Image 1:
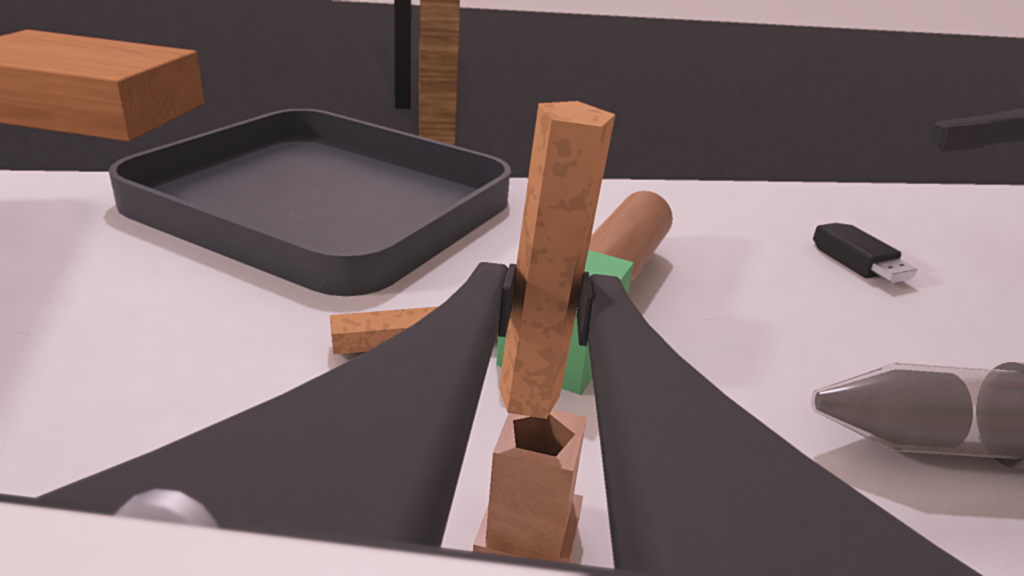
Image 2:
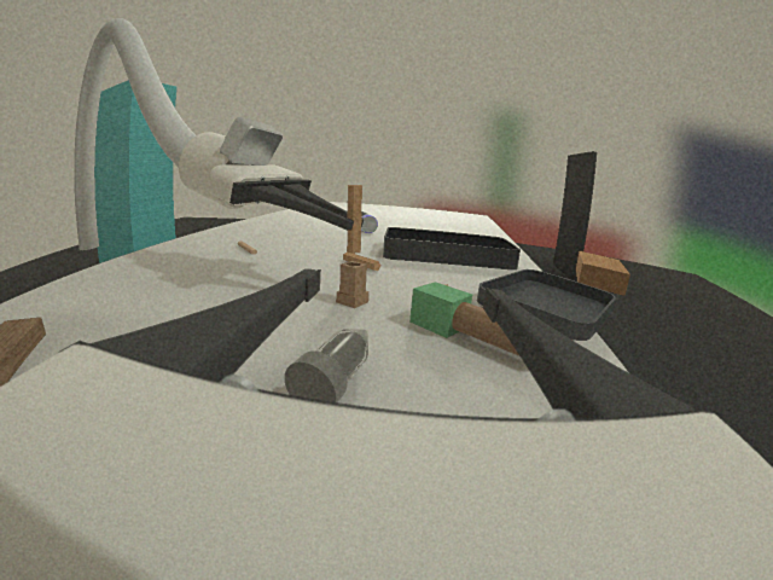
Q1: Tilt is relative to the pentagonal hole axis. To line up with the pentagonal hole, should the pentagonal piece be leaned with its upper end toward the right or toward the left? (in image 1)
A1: Its upper end should be leaned toward the left.
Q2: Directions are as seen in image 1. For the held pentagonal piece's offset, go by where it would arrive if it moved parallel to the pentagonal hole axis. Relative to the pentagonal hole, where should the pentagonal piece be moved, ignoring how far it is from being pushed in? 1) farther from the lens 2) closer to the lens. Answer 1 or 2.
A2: 1
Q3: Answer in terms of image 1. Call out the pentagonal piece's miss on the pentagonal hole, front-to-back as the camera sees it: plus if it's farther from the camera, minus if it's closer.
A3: -1.8 mm
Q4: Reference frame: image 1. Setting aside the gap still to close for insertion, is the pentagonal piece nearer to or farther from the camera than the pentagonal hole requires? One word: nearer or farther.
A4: nearer
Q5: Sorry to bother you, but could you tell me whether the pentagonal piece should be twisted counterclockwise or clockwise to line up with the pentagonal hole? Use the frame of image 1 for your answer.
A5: Clockwise
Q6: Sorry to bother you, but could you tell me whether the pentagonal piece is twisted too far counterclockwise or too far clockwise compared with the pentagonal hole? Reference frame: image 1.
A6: Counterclockwise
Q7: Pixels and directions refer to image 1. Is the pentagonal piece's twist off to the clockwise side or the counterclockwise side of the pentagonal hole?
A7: counterclockwise
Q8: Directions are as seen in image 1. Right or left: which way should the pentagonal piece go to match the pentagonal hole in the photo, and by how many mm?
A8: Right, 3.2 mm
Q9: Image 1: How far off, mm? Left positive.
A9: 3.2 mm
